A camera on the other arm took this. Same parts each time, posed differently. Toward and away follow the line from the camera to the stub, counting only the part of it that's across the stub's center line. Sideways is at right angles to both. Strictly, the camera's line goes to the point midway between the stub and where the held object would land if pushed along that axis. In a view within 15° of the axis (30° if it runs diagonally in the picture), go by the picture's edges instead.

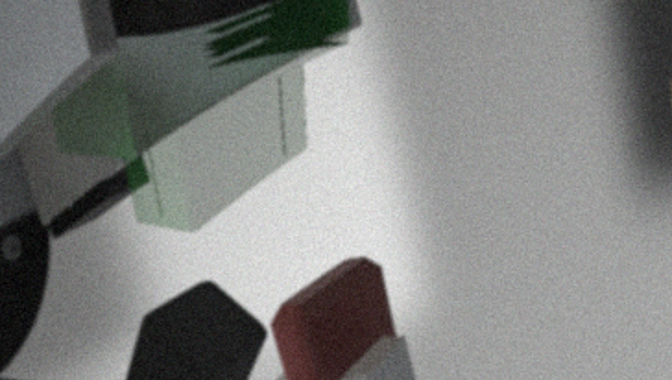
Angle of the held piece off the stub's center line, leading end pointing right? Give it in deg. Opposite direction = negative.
-3
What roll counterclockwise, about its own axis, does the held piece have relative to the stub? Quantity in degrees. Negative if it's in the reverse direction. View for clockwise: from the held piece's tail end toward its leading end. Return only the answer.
-3
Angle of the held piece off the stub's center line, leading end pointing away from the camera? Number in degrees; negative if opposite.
18
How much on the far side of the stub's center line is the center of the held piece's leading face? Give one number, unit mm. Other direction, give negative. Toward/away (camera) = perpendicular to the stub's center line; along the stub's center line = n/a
9.9
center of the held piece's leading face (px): (225, 181)
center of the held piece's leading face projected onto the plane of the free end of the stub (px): (248, 287)

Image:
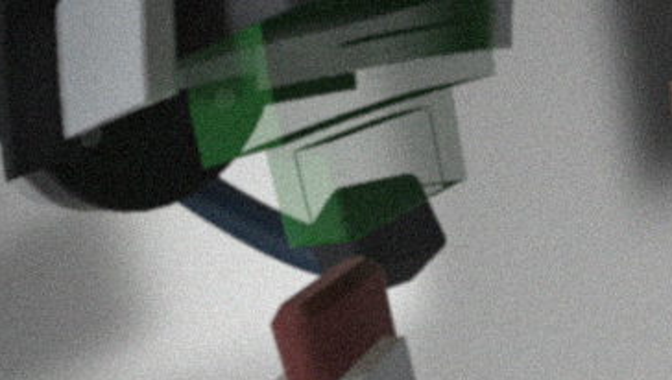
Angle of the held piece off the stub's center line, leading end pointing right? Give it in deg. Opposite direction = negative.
4
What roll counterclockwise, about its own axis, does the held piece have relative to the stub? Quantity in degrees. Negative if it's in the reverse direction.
-12
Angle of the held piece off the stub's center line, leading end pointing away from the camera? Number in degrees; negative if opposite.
0
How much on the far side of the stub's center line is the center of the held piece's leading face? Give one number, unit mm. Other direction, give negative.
2.1
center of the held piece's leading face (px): (382, 210)
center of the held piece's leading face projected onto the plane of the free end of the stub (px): (390, 256)

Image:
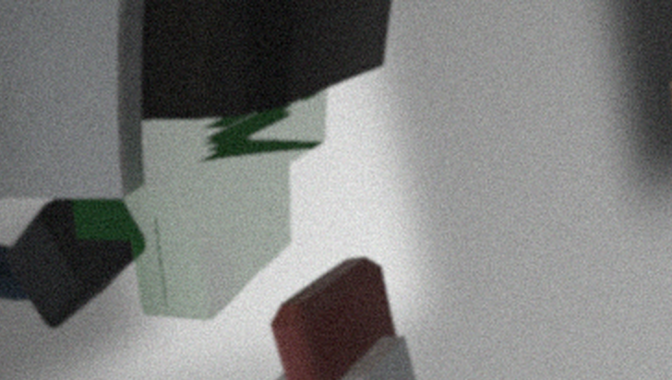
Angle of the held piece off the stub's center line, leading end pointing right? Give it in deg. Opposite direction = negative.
-9
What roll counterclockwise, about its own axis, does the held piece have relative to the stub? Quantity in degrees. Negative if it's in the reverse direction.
9
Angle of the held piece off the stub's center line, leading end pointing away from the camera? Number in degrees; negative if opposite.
11
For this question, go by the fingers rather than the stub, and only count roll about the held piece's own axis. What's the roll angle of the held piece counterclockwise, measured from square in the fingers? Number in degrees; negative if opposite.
0
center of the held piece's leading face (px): (221, 275)
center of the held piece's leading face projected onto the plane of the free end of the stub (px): (226, 294)

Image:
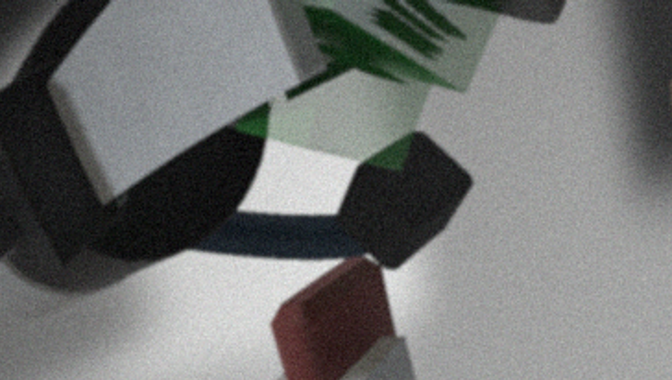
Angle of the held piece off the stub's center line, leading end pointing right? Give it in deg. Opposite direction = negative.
-28
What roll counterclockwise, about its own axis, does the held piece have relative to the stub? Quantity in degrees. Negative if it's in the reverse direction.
2
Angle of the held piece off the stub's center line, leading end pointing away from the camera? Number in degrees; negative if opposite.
-3
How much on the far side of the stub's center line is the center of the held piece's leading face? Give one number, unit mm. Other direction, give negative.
0.2
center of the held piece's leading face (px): (324, 151)
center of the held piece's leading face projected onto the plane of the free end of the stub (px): (346, 272)
